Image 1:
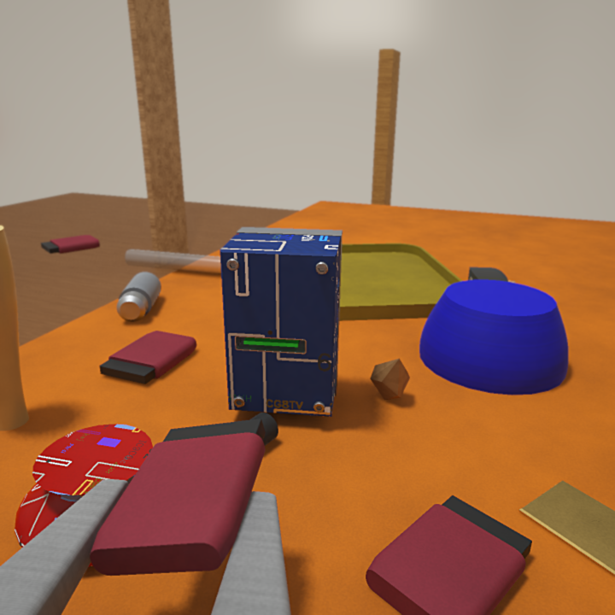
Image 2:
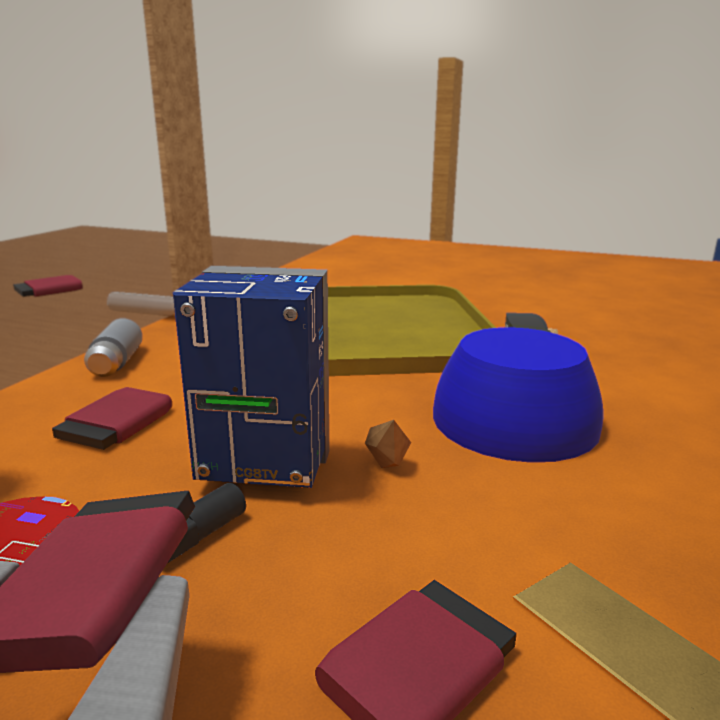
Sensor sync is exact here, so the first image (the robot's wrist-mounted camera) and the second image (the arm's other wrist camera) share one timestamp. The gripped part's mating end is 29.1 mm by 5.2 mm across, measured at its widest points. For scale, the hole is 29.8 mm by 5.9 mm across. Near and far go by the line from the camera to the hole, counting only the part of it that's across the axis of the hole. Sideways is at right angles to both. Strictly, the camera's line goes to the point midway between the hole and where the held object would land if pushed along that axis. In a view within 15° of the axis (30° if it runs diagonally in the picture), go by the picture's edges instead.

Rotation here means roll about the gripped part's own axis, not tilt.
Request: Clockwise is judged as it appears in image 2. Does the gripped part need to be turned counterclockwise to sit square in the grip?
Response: No
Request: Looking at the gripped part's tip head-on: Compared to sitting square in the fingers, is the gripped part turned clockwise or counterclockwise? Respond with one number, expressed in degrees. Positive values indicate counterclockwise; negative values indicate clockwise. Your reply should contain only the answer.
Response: -13
